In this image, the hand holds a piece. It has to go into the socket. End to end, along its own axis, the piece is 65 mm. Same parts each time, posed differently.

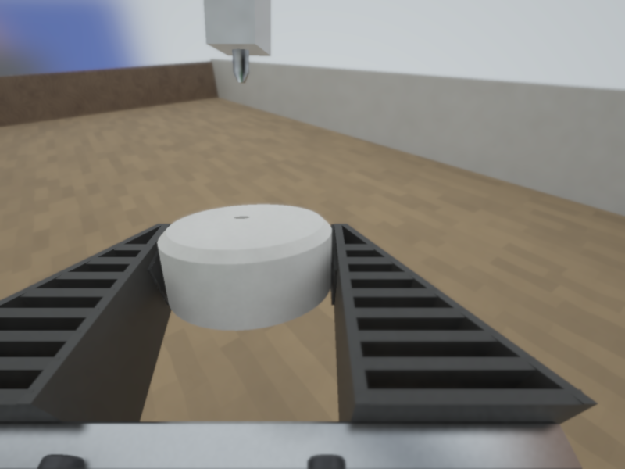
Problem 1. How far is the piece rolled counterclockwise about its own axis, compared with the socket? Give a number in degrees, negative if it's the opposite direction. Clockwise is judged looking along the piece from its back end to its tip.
-11.8
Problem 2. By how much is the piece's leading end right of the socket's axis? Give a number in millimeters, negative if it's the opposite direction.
3

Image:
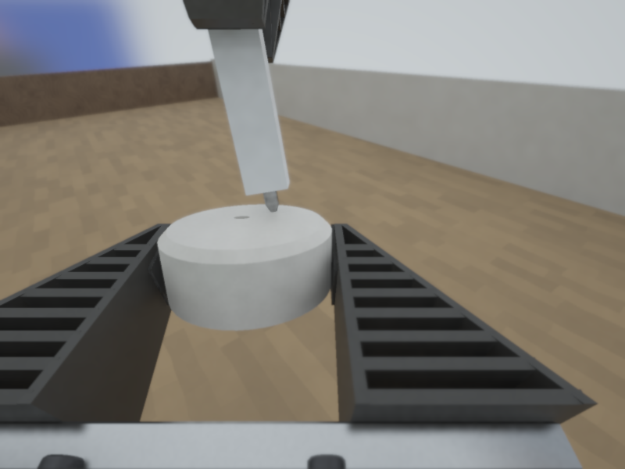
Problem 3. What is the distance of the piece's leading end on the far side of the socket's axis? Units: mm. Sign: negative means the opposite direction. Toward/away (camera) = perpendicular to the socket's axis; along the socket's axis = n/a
3
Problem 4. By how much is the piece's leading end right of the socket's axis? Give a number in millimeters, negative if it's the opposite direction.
8

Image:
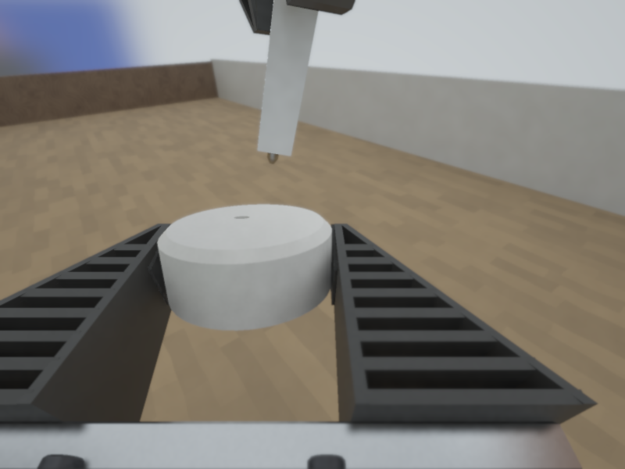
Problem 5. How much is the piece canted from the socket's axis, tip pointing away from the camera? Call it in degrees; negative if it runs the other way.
24.6
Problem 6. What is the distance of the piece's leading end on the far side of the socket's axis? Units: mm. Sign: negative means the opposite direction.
28
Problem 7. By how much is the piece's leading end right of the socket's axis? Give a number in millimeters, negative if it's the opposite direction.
9

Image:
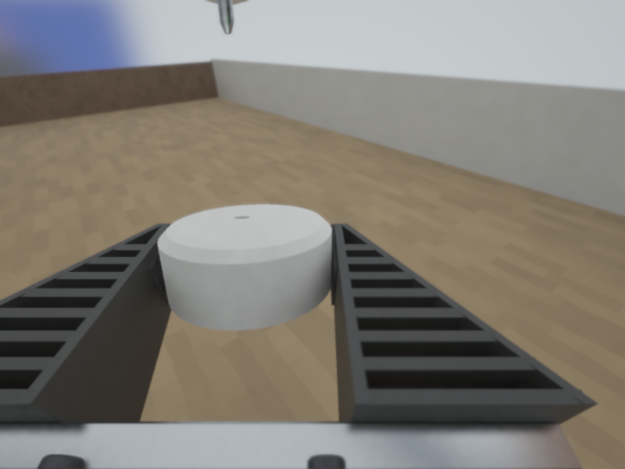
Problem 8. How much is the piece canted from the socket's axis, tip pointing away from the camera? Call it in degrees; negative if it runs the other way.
4.5
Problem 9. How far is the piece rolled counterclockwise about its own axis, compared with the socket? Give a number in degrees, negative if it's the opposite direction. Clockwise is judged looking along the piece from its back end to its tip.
-37.1
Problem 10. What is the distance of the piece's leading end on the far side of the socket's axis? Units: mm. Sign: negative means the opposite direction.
-1
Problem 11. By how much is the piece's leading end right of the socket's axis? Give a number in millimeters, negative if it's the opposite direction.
1

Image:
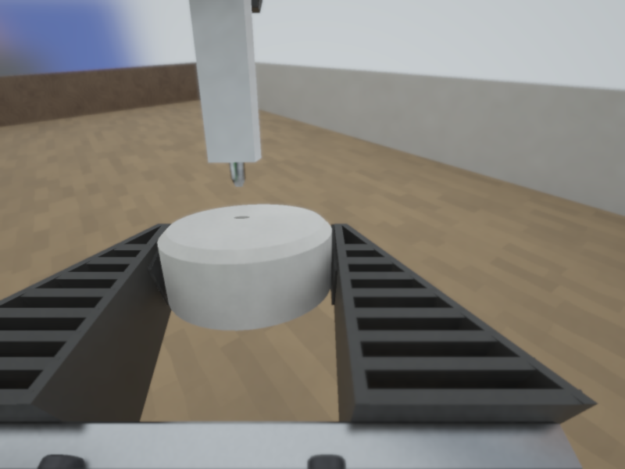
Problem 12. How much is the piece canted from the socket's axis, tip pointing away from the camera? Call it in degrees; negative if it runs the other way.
0.0
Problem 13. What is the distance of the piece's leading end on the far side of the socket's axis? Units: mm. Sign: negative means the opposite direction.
0
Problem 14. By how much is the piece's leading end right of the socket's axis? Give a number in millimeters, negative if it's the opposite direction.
0
